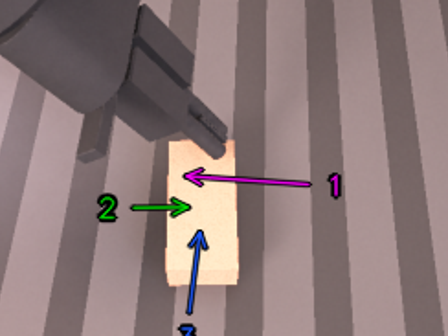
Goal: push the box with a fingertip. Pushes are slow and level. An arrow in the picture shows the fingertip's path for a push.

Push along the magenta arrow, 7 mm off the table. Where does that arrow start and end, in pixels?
From [308, 184] to [186, 176]

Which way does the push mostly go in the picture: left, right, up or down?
left

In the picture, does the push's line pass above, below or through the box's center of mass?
Above it

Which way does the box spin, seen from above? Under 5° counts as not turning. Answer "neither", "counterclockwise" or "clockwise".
counterclockwise
